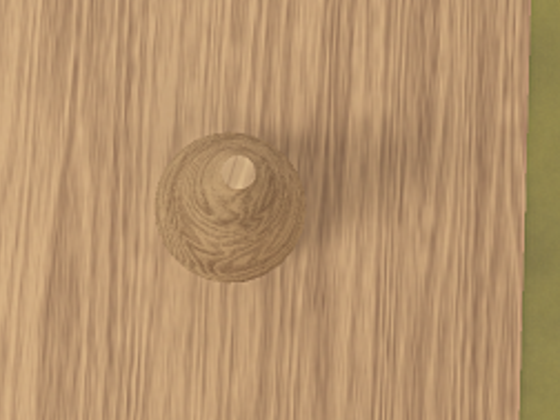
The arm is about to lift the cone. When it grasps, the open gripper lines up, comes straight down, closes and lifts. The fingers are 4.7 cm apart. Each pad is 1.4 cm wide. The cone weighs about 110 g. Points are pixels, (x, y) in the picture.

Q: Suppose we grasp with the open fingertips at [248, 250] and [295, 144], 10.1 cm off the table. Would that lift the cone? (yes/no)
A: no
